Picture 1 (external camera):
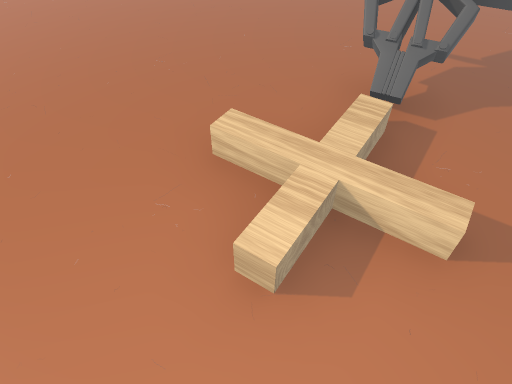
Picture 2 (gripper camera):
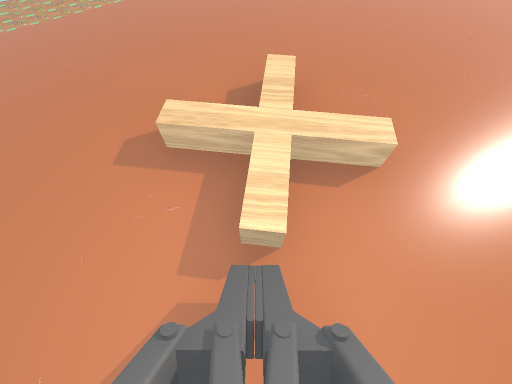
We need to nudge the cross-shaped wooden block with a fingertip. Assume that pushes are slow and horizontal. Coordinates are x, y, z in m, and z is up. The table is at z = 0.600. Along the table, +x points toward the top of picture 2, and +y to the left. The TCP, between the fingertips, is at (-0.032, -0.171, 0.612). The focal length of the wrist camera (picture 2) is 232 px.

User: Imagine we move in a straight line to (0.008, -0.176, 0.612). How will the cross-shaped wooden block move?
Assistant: It slides along with almost no turn.

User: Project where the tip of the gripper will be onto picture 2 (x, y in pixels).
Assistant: (264, 198)

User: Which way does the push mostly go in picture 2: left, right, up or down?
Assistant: up

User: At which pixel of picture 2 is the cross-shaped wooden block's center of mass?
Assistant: (273, 133)

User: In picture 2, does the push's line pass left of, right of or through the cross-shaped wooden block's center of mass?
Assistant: Through it

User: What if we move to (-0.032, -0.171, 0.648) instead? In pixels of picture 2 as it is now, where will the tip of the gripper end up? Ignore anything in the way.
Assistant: (255, 258)
